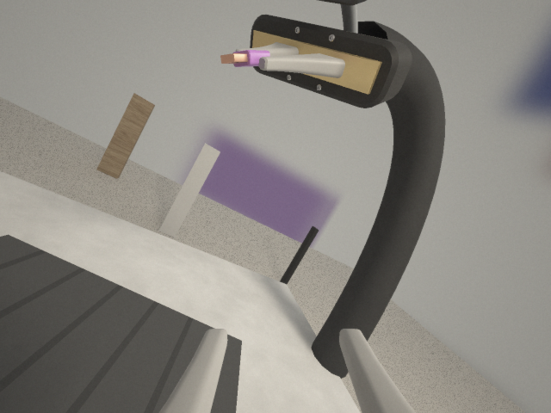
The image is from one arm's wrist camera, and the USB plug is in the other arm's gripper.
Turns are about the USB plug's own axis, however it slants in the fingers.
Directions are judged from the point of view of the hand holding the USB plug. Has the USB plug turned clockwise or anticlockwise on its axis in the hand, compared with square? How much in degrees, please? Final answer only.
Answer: Clockwise, 16°

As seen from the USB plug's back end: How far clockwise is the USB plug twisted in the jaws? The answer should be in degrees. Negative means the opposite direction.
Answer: 16

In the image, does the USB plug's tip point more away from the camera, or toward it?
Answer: Toward
